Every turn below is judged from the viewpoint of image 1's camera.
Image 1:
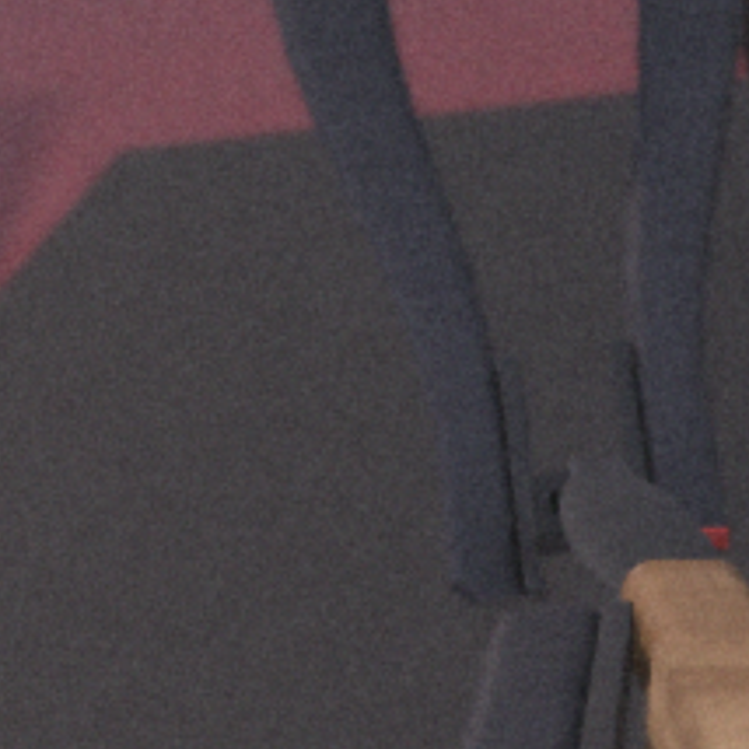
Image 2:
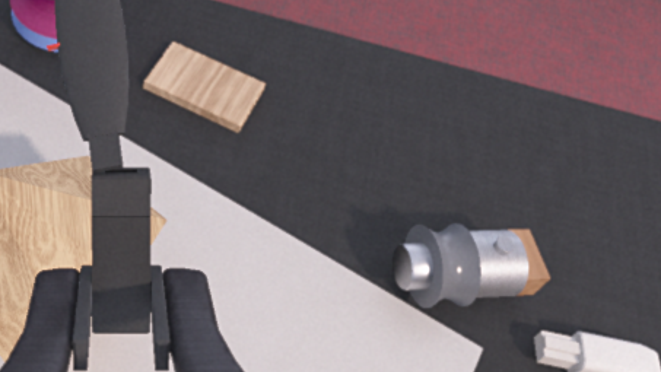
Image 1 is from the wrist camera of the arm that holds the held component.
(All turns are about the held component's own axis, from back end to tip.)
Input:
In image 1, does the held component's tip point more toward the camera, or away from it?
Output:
Away
